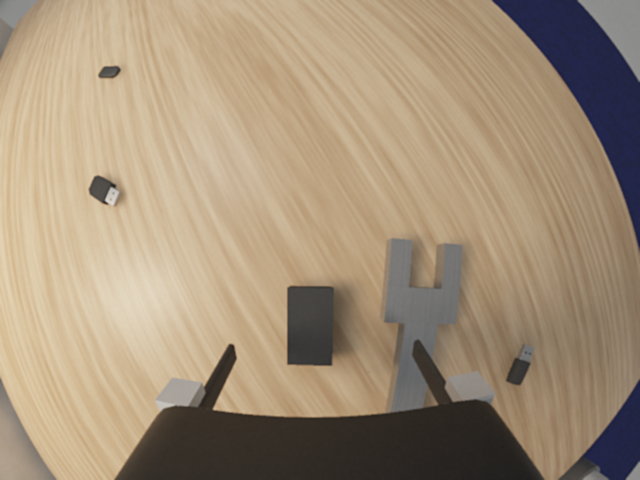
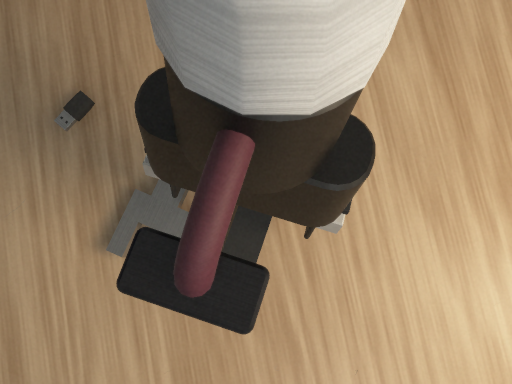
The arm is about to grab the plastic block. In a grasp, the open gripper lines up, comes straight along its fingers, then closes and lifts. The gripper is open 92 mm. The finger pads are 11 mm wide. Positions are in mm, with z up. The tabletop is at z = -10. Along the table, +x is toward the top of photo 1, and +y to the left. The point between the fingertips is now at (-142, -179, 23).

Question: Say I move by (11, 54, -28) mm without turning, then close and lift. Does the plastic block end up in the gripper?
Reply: No.

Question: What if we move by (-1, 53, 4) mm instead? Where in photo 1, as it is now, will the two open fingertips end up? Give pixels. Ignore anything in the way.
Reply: (150, 344) and (309, 356)

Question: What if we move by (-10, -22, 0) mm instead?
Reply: (278, 372) and (448, 361)
